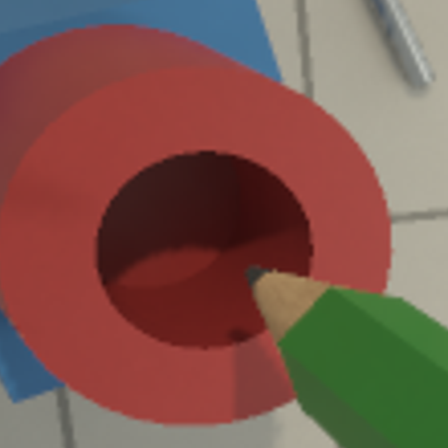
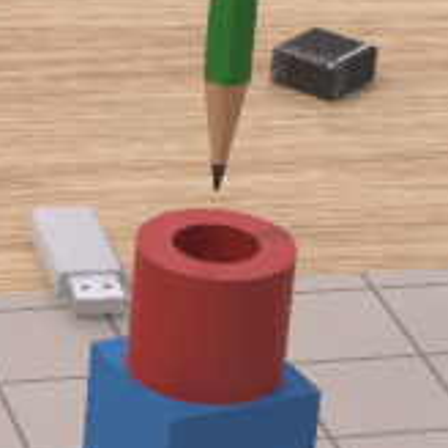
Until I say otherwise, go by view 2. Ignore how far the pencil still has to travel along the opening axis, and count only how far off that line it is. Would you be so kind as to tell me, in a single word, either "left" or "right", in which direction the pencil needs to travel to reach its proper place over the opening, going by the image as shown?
right
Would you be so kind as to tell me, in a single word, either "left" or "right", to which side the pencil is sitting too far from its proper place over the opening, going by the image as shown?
left
